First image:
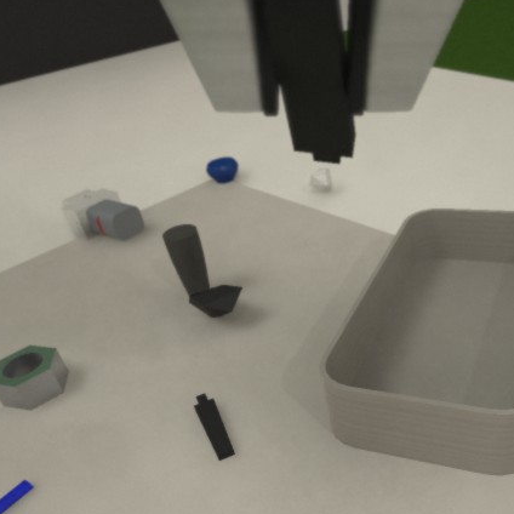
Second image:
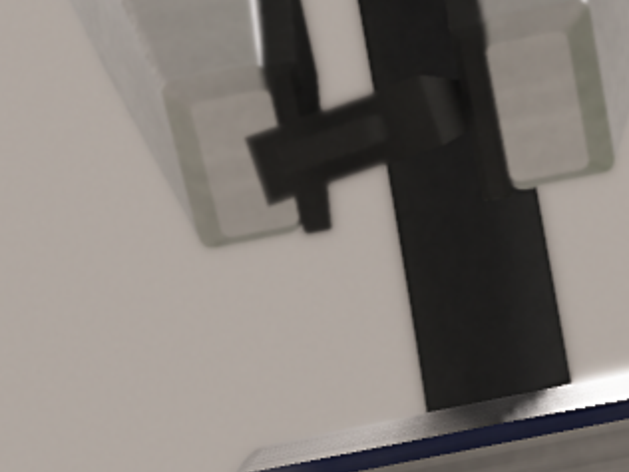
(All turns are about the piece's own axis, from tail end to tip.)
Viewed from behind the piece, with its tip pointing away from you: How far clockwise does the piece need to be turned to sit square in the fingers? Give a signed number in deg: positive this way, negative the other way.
-8

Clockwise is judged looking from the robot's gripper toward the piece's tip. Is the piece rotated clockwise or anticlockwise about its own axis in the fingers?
clockwise

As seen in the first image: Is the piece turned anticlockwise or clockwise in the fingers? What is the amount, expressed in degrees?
clockwise, 8°

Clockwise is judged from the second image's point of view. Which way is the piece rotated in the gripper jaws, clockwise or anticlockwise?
anticlockwise
